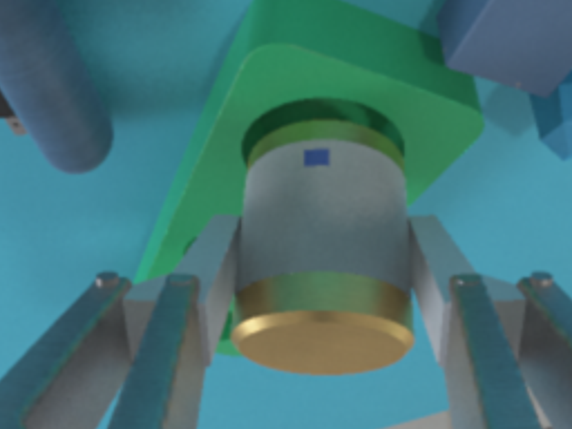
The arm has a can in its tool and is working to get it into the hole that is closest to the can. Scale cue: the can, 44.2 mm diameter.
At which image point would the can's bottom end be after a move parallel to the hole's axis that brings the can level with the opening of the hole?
(326, 152)
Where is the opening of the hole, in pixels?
(322, 154)
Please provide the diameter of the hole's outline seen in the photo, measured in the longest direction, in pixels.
163 px
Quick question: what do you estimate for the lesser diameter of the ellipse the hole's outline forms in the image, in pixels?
102 px
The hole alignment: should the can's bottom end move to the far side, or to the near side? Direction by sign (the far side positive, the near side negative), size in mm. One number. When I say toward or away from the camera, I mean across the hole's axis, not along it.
1
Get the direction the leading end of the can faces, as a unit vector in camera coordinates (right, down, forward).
[0.01, -0.83, 0.56]
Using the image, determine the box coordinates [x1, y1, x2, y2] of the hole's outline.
[241, 97, 404, 199]
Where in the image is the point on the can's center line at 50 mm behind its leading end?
(322, 332)
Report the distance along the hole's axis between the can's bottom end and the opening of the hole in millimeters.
5 mm
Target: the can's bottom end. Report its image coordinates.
(326, 165)
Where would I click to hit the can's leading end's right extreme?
(396, 166)
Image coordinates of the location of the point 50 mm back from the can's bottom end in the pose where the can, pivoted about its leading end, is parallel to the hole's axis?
(326, 330)
